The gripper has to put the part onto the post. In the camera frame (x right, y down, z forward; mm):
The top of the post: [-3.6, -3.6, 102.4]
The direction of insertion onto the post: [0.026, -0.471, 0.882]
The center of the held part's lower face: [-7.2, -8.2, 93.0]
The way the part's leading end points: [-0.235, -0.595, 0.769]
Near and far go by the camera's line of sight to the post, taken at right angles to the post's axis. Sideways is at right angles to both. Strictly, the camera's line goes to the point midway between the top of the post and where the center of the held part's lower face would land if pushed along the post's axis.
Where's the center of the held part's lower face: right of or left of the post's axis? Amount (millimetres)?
Left, 5 mm

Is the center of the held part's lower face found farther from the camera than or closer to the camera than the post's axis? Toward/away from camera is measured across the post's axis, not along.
Closer

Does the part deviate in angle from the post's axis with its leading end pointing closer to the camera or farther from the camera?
Closer

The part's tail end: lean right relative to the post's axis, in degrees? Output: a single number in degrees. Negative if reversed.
17
